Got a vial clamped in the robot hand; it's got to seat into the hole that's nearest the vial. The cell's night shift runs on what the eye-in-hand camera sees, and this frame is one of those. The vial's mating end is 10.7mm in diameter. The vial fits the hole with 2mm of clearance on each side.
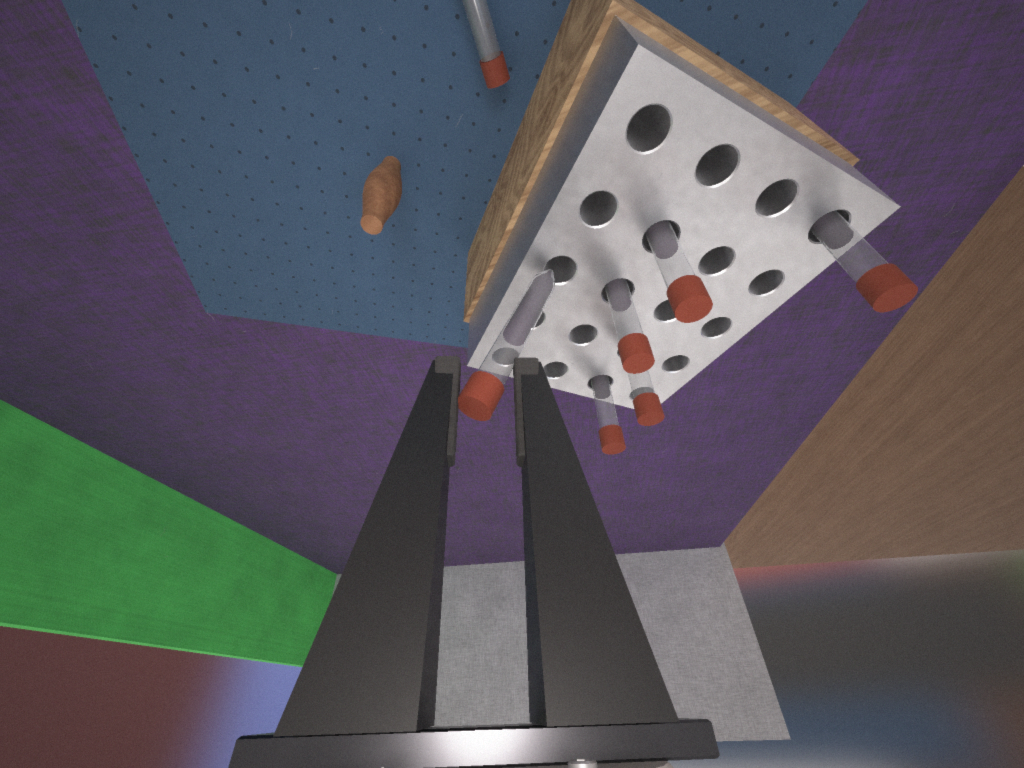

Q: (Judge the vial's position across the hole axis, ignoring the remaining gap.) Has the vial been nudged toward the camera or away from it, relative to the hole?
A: Toward it
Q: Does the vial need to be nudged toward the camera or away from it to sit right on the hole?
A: Away from it
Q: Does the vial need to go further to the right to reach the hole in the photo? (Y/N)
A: Y
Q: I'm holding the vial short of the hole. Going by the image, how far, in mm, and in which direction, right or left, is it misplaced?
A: 4.4 mm, left
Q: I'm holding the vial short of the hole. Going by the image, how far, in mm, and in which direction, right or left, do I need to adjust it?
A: 4.4 mm, right
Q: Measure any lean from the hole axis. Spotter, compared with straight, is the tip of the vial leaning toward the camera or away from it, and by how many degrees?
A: Away from the camera, 6°
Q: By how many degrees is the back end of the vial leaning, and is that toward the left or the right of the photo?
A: 22°, toward the left.
